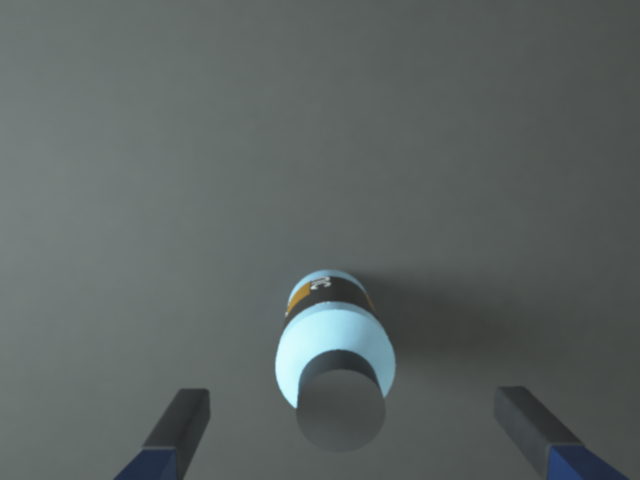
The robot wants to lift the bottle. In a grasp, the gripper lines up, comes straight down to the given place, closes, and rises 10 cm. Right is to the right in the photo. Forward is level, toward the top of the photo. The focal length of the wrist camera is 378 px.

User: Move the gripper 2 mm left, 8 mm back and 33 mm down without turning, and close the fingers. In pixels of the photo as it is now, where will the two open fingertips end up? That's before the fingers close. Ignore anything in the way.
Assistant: (230, 373) and (445, 372)

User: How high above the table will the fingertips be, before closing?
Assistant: 72 mm

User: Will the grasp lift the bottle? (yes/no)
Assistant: yes
